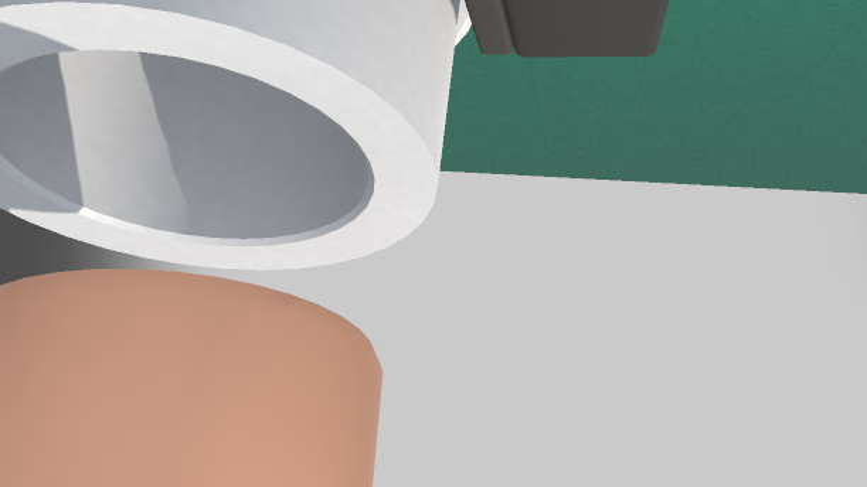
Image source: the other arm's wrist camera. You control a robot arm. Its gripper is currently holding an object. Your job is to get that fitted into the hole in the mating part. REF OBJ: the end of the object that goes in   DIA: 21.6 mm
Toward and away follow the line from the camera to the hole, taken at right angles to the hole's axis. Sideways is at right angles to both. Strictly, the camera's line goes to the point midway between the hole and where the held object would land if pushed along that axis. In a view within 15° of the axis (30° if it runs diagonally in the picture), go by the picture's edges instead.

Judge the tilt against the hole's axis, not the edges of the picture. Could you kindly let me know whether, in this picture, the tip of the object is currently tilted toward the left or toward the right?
The tip is tilted toward the left.
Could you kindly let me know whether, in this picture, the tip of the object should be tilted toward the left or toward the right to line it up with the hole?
The tip should be tilted toward the right.
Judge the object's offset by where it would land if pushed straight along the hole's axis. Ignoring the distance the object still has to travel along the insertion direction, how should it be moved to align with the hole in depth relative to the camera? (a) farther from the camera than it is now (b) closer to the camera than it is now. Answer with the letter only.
a
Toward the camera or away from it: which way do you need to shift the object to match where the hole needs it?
Away
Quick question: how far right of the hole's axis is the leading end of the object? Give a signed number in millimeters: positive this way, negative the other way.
2
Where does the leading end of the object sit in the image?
(180, 348)
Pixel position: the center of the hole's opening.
(182, 162)
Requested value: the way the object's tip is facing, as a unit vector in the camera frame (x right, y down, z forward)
[-0.04, -0.85, 0.53]
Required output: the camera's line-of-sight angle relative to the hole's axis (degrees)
62.2°
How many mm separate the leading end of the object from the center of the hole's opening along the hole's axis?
12 mm
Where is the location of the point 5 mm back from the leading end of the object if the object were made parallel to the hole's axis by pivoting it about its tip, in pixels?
(157, 441)
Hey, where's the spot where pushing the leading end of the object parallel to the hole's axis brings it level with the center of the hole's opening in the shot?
(226, 158)
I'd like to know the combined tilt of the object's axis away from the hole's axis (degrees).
2.5°
